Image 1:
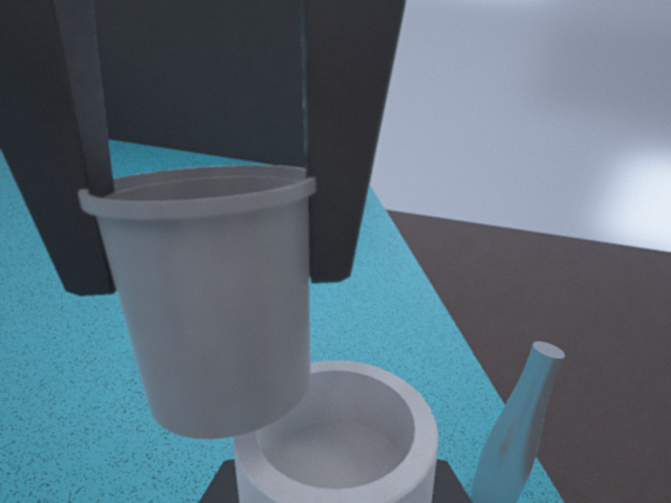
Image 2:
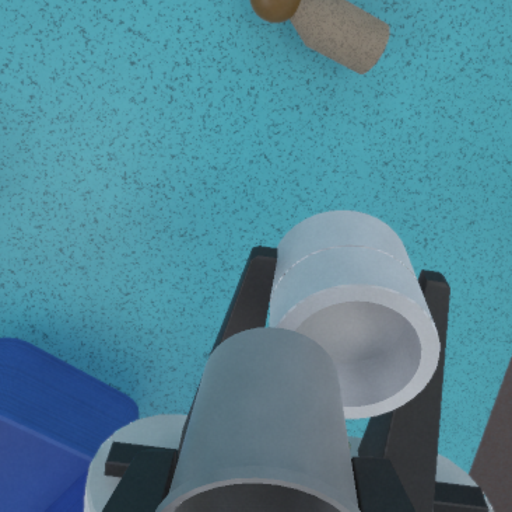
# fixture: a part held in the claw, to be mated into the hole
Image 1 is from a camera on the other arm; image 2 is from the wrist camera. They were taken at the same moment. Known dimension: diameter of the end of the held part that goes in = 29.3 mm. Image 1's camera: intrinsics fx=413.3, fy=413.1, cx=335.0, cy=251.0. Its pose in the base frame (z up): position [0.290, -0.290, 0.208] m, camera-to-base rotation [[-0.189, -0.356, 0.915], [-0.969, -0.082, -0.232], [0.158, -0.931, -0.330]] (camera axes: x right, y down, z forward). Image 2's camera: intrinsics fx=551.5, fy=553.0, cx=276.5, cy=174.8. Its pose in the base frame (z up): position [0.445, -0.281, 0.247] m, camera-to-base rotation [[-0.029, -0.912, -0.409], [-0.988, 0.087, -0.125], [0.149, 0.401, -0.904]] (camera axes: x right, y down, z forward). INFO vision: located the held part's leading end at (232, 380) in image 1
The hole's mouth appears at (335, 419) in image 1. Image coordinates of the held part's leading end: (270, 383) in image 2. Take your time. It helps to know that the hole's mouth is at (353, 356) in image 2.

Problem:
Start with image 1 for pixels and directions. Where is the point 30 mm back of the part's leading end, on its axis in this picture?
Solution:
(212, 226)
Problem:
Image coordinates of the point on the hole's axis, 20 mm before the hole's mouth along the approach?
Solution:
(335, 332)
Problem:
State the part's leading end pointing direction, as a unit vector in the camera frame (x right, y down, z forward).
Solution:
[0.03, 0.95, 0.32]
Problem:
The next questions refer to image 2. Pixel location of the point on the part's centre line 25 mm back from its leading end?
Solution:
(264, 487)
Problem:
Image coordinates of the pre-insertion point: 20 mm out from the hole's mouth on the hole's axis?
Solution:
(365, 426)
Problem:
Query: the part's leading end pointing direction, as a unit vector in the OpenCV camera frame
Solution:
[0.04, -0.37, 0.93]
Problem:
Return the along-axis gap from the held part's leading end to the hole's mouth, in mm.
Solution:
10.4 mm
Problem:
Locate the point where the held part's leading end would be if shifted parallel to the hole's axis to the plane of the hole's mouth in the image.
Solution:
(271, 350)
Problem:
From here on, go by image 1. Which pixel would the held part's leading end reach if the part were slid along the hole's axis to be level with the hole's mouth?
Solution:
(237, 424)
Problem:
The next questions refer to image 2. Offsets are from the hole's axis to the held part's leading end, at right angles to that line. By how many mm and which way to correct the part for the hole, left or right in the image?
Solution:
19.0 mm right
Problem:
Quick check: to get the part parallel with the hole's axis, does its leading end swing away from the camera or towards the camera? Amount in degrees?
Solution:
Towards, 2 deg
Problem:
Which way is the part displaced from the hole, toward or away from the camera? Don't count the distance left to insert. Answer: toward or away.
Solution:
toward
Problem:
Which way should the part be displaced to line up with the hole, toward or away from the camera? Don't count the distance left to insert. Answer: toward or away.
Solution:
away
